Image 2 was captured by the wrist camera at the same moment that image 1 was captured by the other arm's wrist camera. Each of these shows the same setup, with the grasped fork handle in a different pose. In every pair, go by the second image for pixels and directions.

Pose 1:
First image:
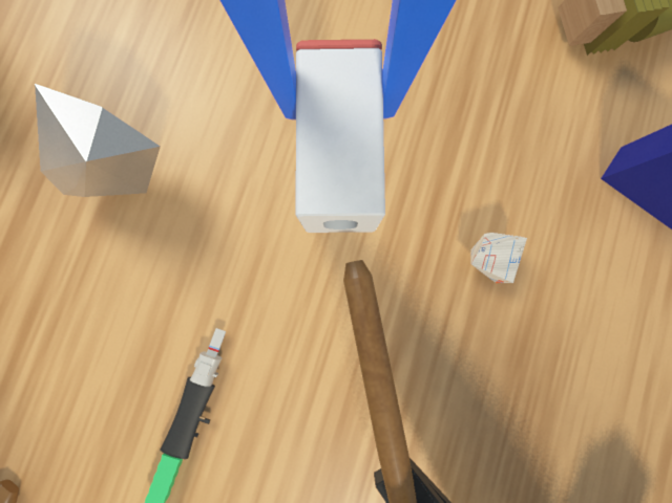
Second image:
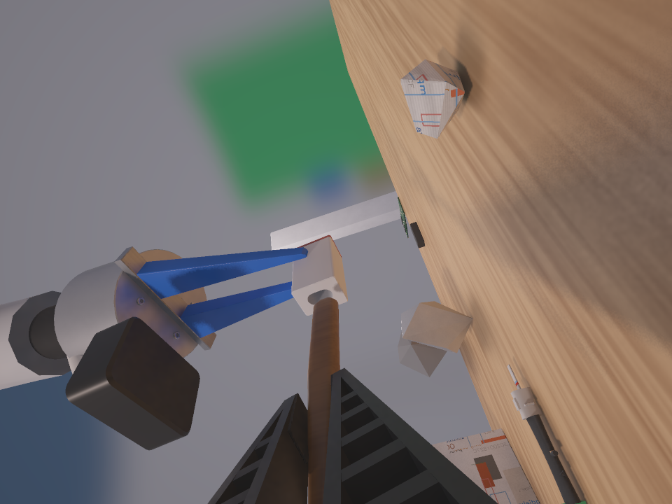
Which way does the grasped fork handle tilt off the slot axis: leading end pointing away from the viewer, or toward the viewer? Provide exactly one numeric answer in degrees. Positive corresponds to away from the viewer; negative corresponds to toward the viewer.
+10.2
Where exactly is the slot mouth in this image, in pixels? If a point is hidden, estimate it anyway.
[320, 297]
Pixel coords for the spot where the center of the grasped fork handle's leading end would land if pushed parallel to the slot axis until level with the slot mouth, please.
[325, 290]
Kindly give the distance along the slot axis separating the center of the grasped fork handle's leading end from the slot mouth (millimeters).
8

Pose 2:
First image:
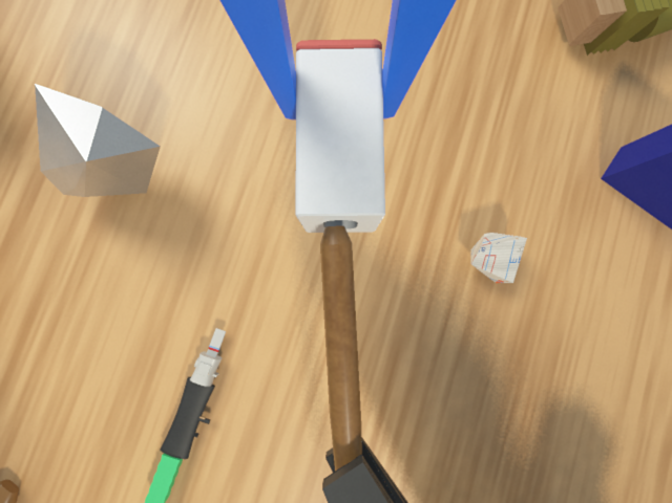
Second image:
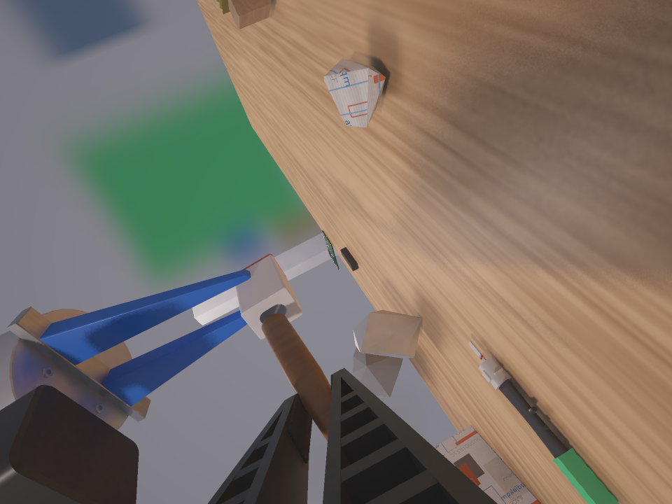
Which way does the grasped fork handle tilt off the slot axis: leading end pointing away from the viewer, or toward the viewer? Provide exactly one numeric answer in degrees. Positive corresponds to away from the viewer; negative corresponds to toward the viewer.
+4.5
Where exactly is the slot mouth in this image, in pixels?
[273, 314]
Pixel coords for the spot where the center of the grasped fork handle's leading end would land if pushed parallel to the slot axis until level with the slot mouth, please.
[271, 318]
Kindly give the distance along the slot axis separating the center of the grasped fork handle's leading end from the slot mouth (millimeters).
1
